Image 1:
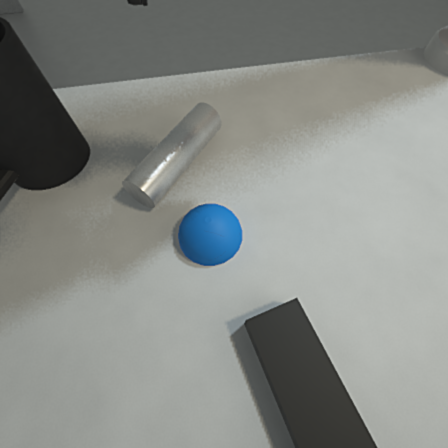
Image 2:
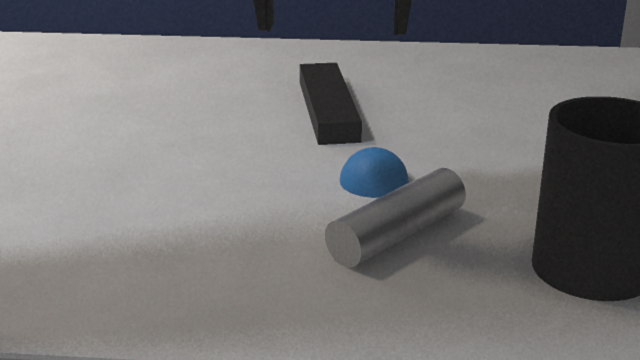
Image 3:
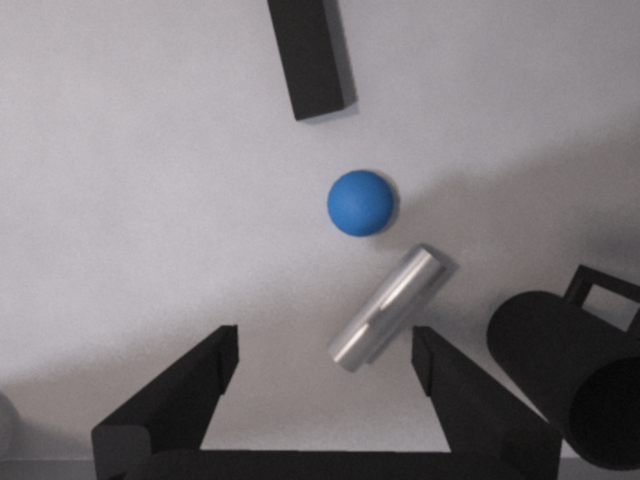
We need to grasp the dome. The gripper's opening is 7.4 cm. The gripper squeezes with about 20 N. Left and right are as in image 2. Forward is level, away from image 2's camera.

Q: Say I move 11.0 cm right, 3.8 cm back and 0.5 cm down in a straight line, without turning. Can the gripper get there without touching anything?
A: Yes.
